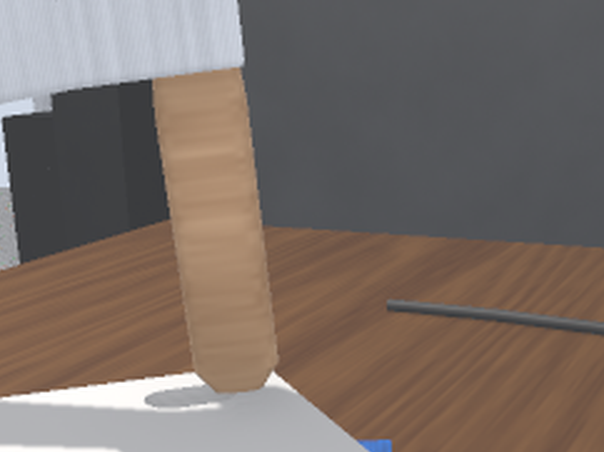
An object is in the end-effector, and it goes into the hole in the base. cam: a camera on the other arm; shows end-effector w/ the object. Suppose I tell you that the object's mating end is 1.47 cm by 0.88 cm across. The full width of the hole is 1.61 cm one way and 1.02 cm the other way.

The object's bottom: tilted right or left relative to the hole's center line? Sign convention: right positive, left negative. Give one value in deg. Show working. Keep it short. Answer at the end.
Bottom at (239, 387)
30 mm back along its center line: (215, 213)
If it were straight, that would be at (231, 212)
The difference has a component of 16.5 px left
At about 6.12 px/mm, that's 16.5 / 6.12 = 2.7 mm
Its rear end leans asin(2.7 / 30) = 5° that way, so its bottom points right
=> 5
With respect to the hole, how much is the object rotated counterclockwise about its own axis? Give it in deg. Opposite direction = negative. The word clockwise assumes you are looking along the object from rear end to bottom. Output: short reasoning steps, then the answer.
Across its bottom, its midline runs from (214, 390) to (264, 385)
Matched to the hole, that would run from (215, 392) to (262, 382)
So it's rolled about 21° clockwise
=> -21
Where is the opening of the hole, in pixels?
(190, 396)
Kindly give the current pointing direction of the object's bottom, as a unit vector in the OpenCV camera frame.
[0.12, 0.91, 0.40]
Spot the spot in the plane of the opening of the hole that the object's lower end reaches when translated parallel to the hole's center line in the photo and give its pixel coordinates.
(239, 390)
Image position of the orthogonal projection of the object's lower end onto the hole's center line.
(190, 393)
